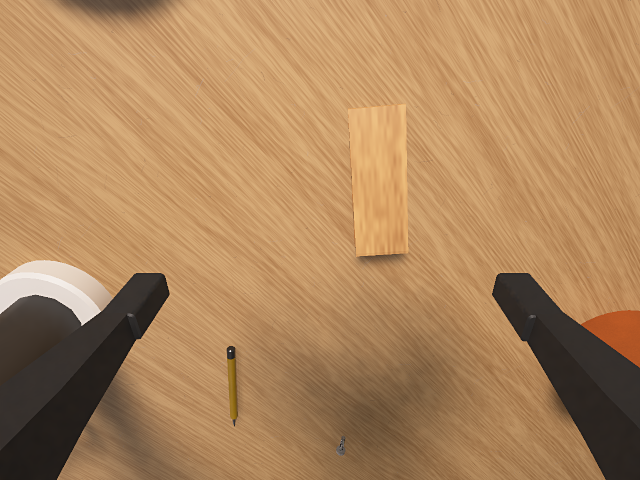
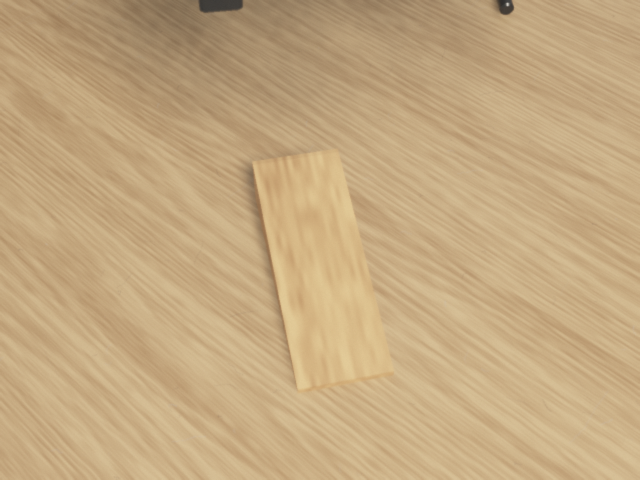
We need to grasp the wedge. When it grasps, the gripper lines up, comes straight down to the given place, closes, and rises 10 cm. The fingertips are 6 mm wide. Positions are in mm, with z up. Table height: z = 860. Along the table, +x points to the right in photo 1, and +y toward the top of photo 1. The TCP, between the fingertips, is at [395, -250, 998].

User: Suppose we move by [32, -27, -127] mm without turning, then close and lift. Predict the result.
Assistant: It's held firmly, and lifts cleanly.
